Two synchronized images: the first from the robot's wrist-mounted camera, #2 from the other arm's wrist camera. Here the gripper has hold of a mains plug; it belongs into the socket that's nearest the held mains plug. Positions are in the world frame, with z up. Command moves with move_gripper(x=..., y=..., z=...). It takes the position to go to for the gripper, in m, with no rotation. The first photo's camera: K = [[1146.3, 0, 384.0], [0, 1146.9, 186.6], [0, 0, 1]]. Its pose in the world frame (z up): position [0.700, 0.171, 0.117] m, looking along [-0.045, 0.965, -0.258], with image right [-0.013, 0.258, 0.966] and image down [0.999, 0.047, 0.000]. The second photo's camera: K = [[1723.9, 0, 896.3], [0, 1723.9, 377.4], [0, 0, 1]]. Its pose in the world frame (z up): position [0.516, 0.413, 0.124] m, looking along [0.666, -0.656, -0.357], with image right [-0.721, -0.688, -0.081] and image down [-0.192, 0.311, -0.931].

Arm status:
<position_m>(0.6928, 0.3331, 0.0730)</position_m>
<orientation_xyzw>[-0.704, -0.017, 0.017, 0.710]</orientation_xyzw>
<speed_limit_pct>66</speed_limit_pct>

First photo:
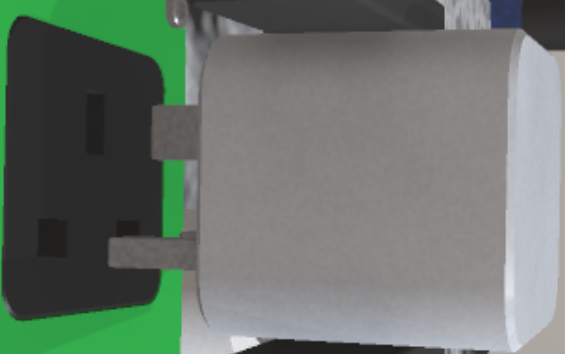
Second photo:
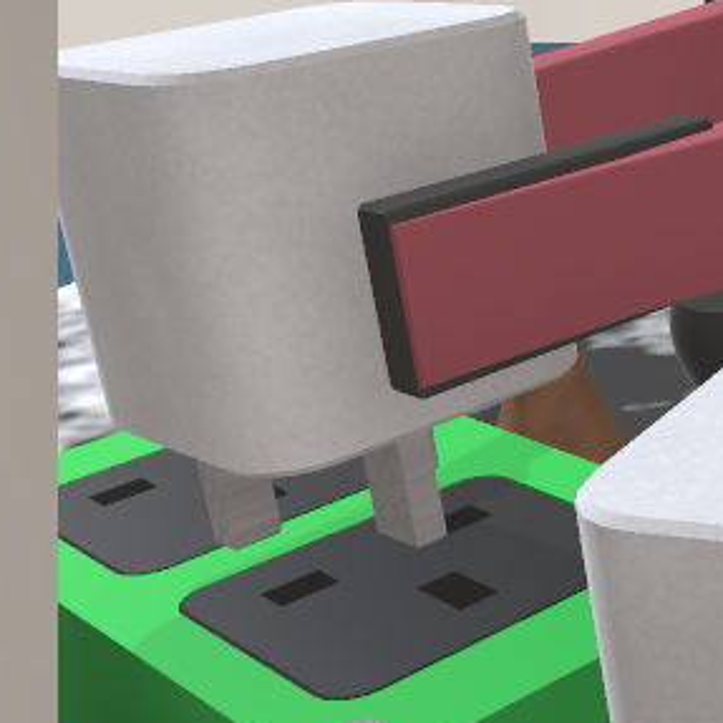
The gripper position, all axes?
(0.6928, 0.3331, 0.0730)
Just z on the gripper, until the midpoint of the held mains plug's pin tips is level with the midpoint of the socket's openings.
move_gripper(x=0.6928, y=0.3331, z=0.0650)
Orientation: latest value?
[-0.704, -0.017, 0.017, 0.710]
